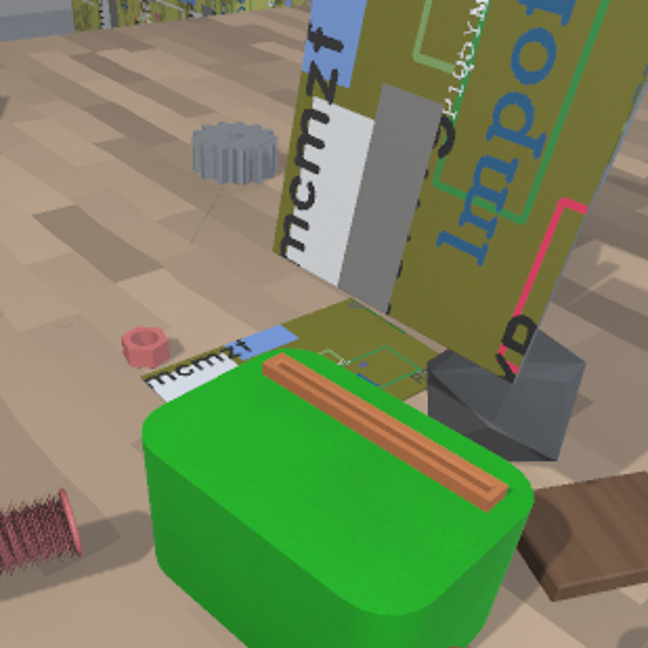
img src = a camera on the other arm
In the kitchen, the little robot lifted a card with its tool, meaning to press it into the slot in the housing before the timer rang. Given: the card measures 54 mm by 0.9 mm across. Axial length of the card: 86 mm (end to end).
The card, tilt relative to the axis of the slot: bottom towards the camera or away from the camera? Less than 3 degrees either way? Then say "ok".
towards

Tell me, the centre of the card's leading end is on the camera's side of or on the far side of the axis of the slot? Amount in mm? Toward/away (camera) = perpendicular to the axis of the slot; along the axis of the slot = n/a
3 mm to the camera's side

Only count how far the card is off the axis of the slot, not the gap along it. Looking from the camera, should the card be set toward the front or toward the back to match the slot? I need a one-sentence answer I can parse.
It should be set toward the back.

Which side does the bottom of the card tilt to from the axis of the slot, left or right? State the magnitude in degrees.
6 degrees left

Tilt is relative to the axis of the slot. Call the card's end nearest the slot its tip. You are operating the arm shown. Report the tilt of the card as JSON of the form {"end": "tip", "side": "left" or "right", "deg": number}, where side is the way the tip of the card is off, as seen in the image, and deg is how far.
{"end": "tip", "side": "left", "deg": 6}
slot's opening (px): (375,419)
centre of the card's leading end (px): (382,311)
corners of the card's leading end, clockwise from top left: (277,254), (280,254), (507,379), (504,380)
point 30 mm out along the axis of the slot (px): (398,282)
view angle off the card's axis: 66 degrees
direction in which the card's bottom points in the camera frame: [-0.17, 0.75, 0.64]

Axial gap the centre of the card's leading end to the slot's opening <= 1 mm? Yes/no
no
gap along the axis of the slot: 26 mm
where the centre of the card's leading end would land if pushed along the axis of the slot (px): (364,427)
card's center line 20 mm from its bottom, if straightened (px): (400,196)
